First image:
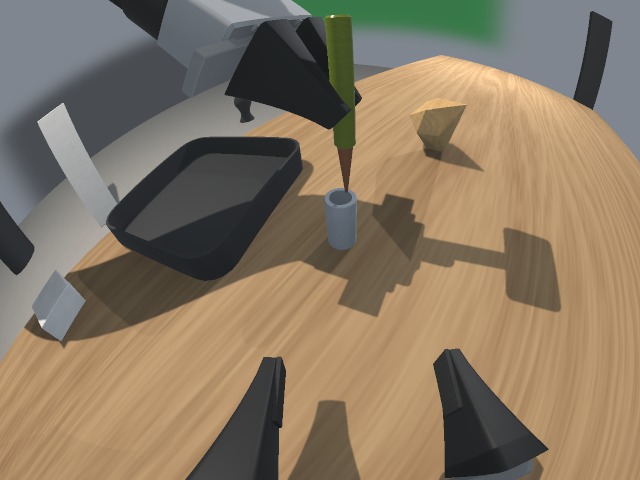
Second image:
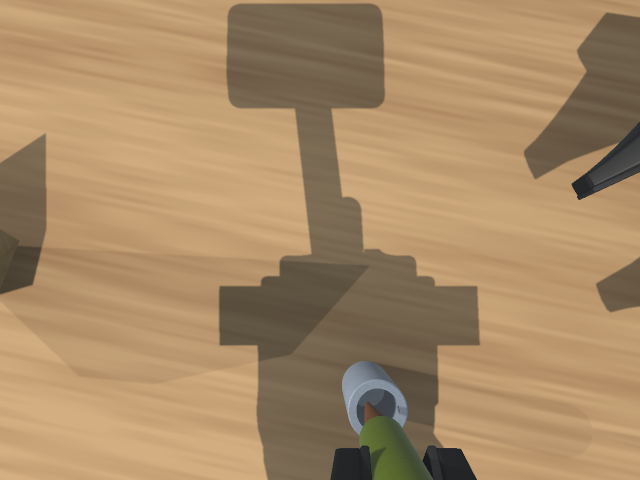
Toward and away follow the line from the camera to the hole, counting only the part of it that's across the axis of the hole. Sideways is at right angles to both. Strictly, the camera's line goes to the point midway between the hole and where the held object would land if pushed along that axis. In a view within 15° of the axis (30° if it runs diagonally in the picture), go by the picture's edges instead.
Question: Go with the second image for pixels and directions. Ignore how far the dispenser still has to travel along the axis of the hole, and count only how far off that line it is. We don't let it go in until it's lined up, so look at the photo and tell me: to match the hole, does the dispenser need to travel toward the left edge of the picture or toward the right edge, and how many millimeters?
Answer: Toward the right edge, 2.1 mm
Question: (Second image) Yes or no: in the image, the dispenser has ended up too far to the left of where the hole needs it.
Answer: Yes
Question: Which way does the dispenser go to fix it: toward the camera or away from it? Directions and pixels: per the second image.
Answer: Away from the camera, 3.5 mm.
